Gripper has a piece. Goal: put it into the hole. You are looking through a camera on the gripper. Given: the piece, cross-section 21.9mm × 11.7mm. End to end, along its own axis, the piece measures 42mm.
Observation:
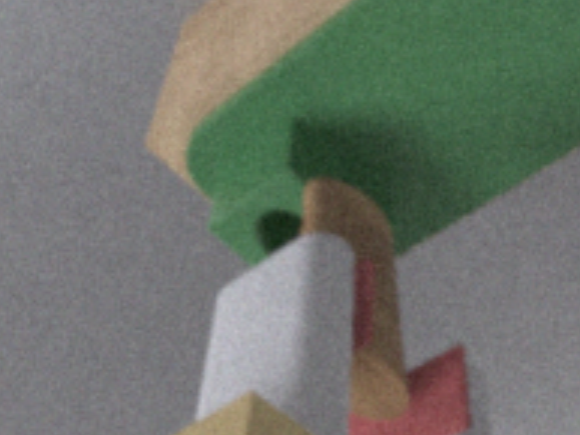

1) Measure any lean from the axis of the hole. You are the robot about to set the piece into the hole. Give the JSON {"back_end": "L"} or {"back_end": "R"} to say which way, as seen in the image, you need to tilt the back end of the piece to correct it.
{"back_end": "L"}

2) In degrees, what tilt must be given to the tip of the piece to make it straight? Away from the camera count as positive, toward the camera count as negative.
-3°

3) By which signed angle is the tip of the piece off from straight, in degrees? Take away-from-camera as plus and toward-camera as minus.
+3°

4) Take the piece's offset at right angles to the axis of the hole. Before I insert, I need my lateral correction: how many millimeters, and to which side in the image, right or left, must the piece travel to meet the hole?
8.6 mm, left

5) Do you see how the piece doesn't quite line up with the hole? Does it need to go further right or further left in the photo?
It needs to go further left.

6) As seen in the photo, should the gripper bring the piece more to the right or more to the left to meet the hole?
It should bring it more to the left.

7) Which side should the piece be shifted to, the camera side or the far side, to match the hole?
The far side, 15.1 mm.

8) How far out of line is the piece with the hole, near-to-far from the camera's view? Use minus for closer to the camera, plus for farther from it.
-15.1 mm
